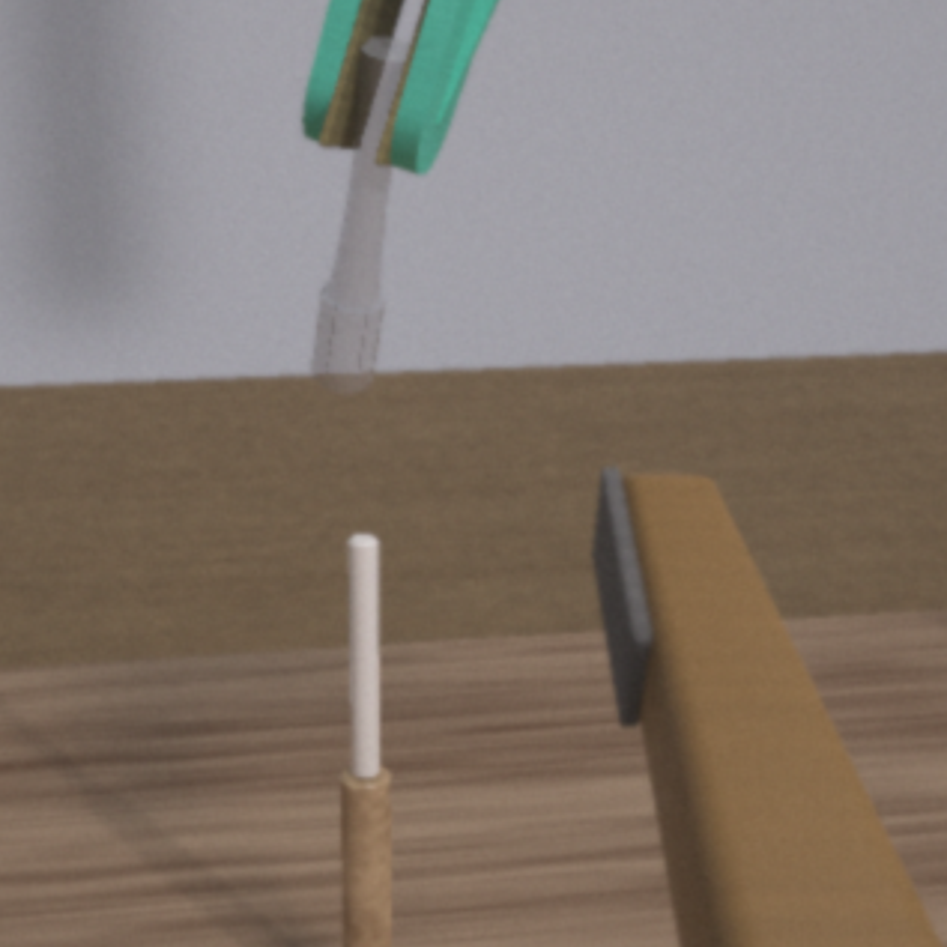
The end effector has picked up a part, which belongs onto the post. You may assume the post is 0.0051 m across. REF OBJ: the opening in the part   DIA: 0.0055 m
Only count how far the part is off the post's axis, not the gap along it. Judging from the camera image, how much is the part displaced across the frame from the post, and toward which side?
3.3 mm toward the left
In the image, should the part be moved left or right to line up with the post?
Right
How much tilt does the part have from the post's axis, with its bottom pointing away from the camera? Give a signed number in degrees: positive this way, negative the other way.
23.7
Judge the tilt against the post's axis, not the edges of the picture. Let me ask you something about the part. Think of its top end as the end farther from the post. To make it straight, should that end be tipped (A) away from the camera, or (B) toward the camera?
A
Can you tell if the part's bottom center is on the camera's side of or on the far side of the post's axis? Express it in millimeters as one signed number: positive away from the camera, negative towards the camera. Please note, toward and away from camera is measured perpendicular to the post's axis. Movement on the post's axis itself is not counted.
0.8
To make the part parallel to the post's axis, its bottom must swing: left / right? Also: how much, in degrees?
Right, 7.2 deg
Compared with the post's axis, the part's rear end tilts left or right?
Right
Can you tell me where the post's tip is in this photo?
(363, 538)
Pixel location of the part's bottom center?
(342, 375)
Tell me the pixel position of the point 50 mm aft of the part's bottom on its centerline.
(379, 112)
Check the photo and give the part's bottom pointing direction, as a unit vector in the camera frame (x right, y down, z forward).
[-0.13, 0.82, 0.55]
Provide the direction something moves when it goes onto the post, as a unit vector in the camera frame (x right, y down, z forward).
[0.01, 0.98, 0.18]
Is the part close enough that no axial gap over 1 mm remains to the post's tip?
No
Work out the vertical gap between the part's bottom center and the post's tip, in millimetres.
28.9 mm
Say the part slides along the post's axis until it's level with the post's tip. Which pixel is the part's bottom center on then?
(344, 536)
